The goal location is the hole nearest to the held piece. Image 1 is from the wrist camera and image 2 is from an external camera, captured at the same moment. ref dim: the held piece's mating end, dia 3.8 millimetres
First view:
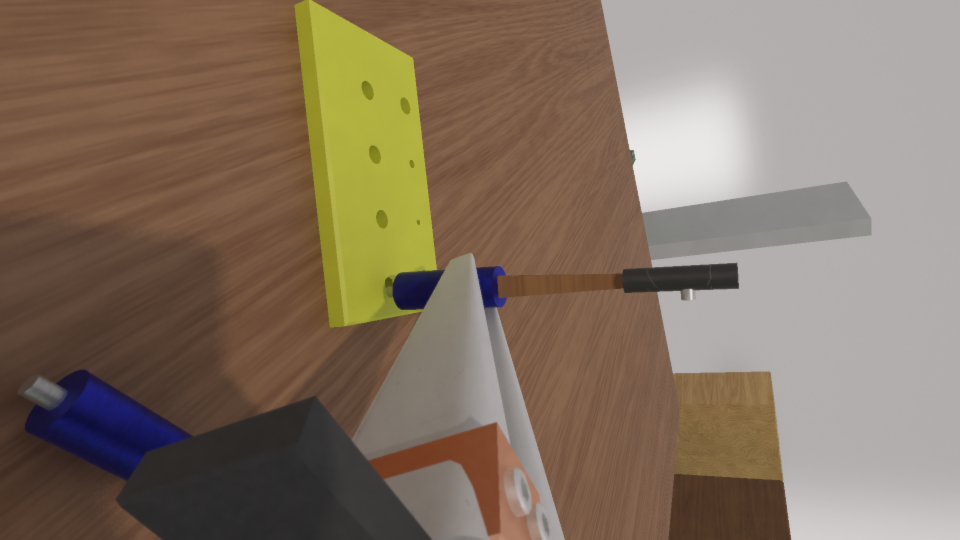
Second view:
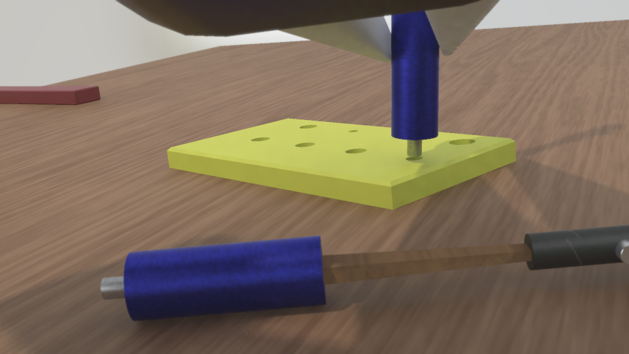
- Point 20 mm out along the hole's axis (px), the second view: [409, 80]
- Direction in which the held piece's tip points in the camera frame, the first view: [-0.91, 0.05, 0.41]
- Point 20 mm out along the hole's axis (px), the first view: [443, 277]
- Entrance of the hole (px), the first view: [389, 283]
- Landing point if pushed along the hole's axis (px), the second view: [414, 161]
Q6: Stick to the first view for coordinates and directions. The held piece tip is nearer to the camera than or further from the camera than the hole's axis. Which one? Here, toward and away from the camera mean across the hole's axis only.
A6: Nearer
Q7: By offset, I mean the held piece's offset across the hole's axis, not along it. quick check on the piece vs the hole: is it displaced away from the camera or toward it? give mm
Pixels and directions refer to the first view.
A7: toward the camera, 2.7 mm
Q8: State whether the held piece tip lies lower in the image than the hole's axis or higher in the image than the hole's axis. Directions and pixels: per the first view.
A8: Lower
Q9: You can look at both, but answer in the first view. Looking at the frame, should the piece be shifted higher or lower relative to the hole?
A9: Higher
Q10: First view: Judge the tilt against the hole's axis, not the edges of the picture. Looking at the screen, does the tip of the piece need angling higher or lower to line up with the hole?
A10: Lower
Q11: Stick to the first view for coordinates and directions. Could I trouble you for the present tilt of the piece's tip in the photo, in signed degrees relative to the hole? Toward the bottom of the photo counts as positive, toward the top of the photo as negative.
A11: -3°
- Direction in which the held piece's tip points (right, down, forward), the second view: [0.02, 0.97, 0.25]
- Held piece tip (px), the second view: [414, 154]
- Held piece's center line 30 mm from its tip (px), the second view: [415, 34]
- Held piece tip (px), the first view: [389, 291]
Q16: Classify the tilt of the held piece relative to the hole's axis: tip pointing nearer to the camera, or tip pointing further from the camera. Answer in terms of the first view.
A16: Nearer
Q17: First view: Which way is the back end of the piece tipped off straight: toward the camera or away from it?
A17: The back end is tipped away from the camera.
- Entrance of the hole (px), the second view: [414, 158]
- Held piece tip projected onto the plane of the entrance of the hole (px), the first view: [385, 292]
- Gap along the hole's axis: 1.7 mm
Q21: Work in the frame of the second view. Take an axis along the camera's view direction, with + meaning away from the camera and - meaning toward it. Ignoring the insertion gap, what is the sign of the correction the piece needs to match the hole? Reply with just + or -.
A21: +
